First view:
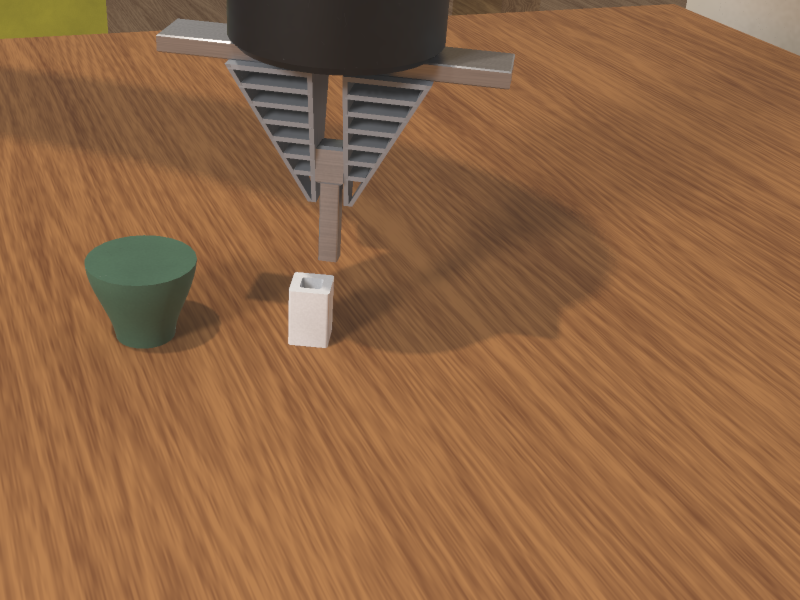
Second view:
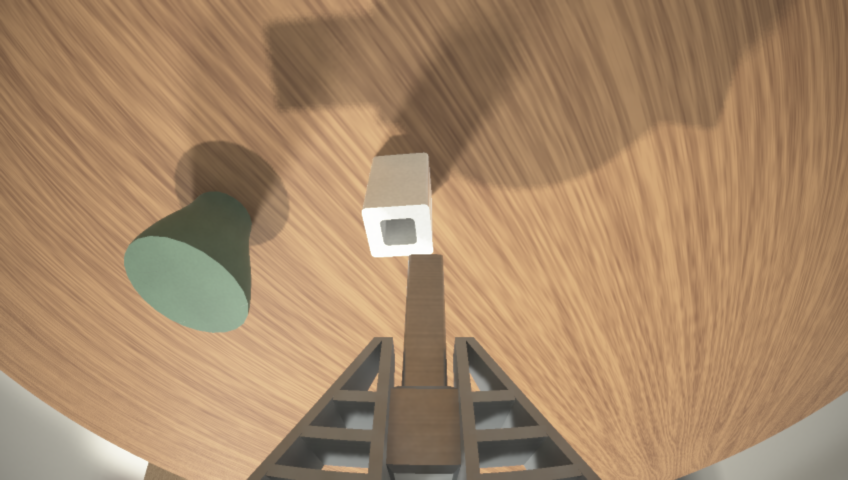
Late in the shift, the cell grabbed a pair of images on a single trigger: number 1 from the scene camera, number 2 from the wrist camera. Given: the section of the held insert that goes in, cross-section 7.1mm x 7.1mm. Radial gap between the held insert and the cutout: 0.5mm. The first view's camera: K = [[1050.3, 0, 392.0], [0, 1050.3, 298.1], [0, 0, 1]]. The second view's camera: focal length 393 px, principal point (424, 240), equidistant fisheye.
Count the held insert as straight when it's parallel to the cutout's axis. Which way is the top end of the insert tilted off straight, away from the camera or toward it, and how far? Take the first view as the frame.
Away from the camera, 2 degrees

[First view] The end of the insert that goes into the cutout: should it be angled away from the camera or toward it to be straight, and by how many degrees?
Away from the camera, 2°

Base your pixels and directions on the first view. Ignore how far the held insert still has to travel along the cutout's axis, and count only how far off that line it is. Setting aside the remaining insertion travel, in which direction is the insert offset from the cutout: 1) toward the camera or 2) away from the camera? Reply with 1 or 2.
1

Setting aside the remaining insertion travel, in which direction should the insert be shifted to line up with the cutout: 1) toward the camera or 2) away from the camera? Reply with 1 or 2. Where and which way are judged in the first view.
2

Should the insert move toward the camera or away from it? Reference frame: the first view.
away

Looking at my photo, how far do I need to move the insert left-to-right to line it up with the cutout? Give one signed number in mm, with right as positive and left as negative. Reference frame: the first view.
-6 mm

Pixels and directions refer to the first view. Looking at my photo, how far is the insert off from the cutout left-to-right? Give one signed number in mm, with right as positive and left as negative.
+6 mm

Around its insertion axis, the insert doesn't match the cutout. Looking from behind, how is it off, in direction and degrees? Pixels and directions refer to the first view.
Clockwise by 5°

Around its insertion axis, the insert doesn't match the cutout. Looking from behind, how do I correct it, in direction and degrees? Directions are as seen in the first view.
Counter-clockwise by 5°

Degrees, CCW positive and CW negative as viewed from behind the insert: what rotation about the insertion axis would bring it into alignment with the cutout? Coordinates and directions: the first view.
5°
